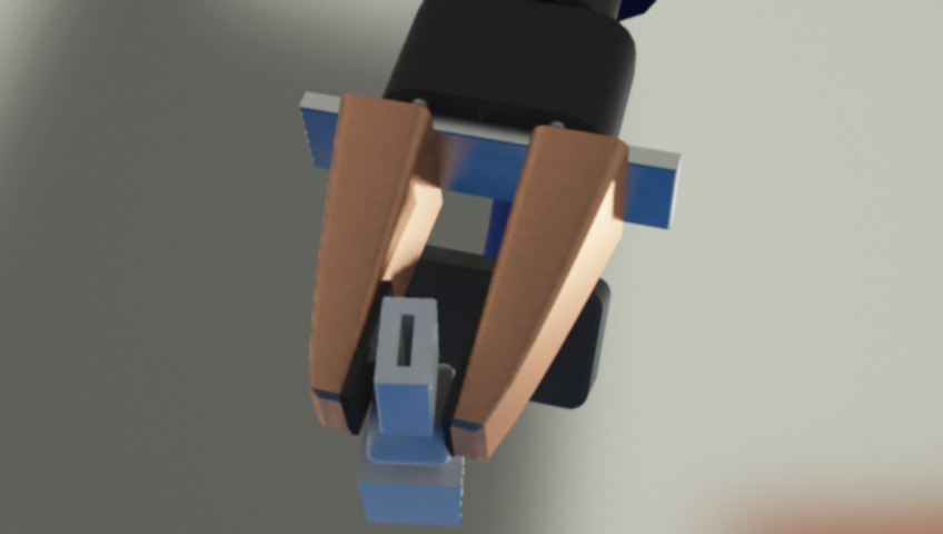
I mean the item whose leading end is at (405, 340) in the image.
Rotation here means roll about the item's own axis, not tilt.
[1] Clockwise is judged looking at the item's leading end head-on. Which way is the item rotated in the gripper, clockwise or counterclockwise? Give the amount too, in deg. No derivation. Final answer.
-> 12° counterclockwise

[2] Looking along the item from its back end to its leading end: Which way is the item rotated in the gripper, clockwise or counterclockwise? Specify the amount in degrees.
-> 12° clockwise

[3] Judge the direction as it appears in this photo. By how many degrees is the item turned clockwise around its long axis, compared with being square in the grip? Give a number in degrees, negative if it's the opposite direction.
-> -12
